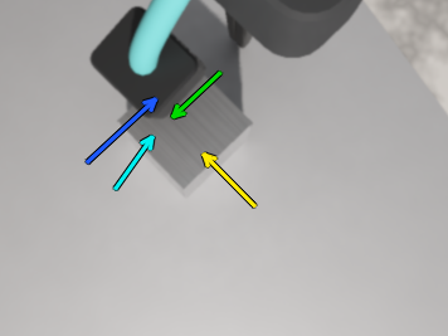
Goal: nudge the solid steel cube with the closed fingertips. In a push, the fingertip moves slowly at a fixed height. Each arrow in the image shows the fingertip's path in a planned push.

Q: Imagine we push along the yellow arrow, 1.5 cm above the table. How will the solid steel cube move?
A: It slides along with almost no turn.
